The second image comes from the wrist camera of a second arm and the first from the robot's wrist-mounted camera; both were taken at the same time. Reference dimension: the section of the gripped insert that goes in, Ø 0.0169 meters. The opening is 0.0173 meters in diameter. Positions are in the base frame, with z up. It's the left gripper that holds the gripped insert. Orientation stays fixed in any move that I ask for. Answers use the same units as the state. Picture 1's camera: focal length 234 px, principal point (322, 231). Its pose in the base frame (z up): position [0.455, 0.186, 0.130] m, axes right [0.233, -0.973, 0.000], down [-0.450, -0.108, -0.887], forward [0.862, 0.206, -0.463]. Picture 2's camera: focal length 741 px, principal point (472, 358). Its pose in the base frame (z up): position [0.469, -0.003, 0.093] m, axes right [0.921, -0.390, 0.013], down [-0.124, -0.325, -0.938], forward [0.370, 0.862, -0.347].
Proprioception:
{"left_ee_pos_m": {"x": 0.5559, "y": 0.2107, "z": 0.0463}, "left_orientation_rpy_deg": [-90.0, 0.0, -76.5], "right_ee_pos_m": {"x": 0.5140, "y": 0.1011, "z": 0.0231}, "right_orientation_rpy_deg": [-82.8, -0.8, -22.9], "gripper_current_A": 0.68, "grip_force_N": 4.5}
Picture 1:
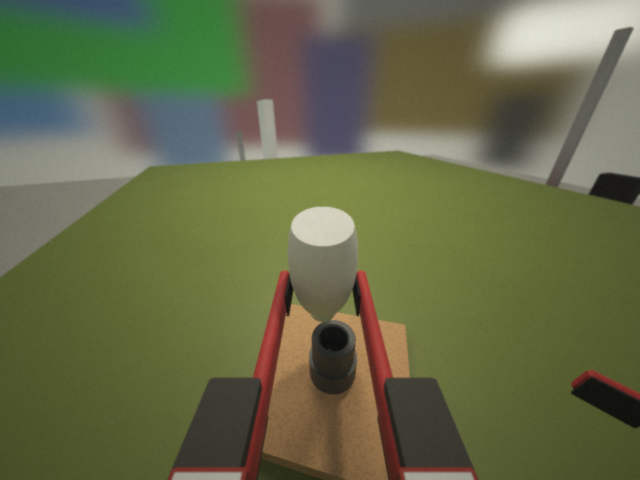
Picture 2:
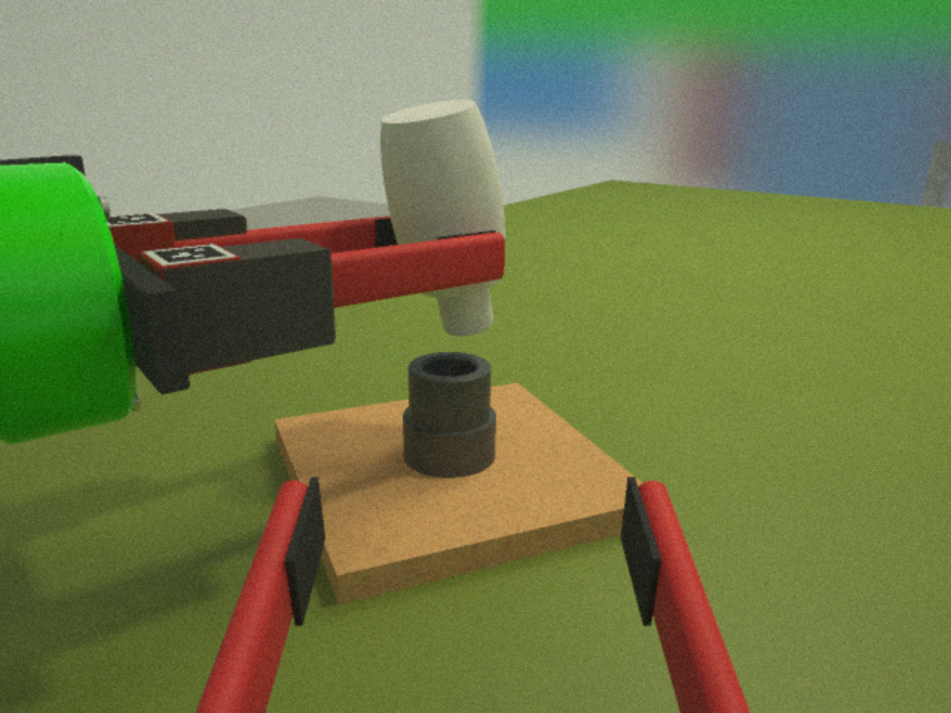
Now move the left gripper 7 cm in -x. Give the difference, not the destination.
{"x": -0.0700, "y": 0.0000, "z": 0.0000}
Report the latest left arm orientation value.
[-90.0, 0.0, -76.5]
